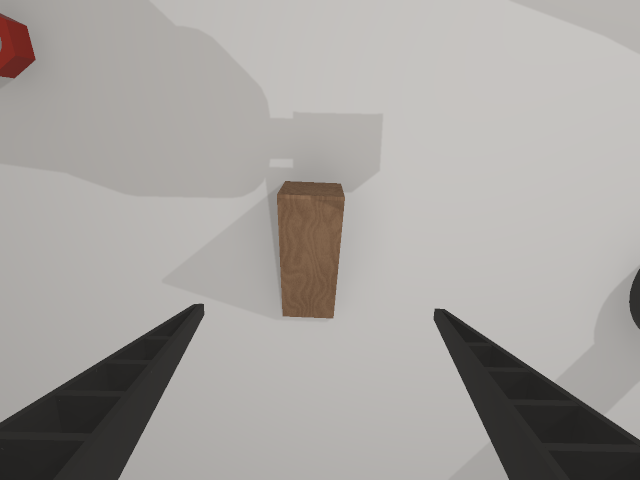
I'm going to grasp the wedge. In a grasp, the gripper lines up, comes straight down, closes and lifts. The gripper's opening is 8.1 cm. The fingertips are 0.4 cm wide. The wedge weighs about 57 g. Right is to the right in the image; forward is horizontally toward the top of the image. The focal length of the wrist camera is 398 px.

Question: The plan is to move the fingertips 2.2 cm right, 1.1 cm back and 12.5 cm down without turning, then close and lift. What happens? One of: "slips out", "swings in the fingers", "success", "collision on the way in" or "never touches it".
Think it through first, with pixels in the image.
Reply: Open fingertips: (292, 239) and (415, 241)
Their height above the table: 1.0 cm
Way in: a finger hits the wedge at (289, 247).
Answer: collision on the way in

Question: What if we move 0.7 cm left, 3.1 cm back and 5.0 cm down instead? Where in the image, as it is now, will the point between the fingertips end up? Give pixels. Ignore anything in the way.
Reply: (306, 321)

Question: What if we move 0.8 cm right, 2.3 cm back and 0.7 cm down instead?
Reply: (339, 358)
